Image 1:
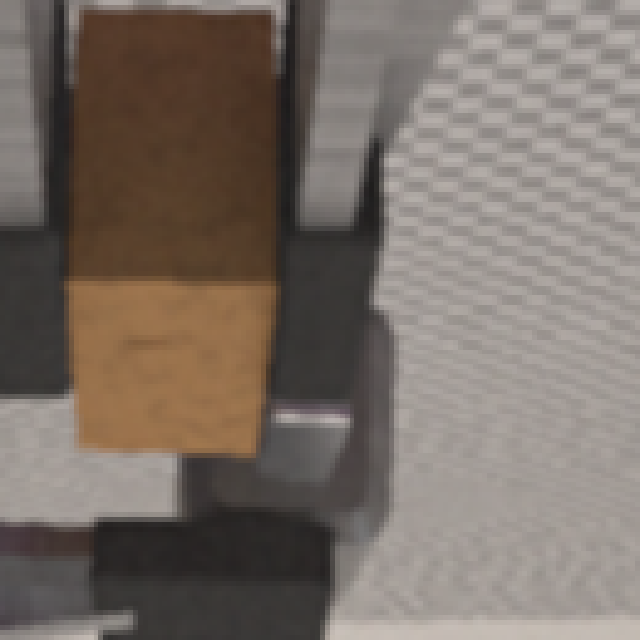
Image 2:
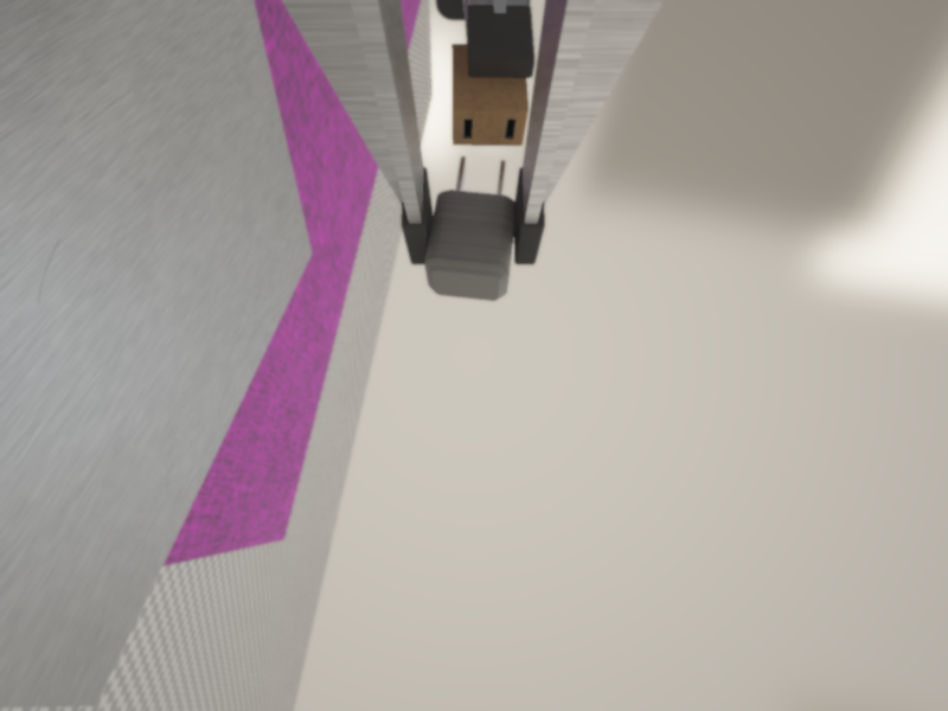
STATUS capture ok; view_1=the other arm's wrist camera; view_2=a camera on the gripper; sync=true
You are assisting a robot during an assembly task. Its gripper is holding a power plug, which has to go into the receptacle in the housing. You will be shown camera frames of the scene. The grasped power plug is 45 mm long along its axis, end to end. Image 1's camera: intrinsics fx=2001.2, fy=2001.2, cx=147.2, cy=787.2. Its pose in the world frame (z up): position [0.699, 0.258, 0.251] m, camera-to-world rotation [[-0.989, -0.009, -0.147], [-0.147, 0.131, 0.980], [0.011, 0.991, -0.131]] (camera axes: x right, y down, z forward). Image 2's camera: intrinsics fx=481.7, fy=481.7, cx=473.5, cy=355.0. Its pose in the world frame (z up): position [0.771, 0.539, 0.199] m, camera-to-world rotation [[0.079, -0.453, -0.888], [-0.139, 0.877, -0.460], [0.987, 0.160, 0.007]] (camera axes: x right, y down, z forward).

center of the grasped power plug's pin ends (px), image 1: (315, 337)
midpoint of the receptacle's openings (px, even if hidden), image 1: (168, 331)
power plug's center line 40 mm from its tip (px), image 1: (269, 487)
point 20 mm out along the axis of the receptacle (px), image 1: (164, 444)
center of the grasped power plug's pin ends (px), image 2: (483, 164)
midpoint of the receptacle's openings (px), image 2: (489, 129)
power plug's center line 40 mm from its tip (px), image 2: (468, 272)
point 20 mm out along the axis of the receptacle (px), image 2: (490, 184)
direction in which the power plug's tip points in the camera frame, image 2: [0.12, -0.93, 0.36]
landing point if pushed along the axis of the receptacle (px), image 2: (483, 158)
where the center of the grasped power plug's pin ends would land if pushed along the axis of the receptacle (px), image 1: (318, 321)

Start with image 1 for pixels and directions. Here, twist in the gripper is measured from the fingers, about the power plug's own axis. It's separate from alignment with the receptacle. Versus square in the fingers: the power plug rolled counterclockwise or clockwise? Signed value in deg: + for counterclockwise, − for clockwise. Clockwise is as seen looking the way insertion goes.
0

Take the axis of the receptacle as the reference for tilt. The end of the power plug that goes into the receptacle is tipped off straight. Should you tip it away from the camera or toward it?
away

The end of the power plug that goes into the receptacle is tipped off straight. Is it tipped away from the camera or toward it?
toward

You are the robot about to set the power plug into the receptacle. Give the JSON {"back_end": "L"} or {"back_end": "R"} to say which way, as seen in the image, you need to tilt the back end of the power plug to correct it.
{"back_end": "R"}

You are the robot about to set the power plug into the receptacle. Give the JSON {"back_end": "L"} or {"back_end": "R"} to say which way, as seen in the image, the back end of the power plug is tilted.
{"back_end": "L"}

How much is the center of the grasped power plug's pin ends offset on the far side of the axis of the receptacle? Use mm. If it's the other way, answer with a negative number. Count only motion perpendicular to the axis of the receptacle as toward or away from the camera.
+2.3

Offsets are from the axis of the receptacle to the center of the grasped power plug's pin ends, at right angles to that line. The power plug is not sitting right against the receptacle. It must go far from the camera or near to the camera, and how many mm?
Near to the camera, by 2.3 mm.
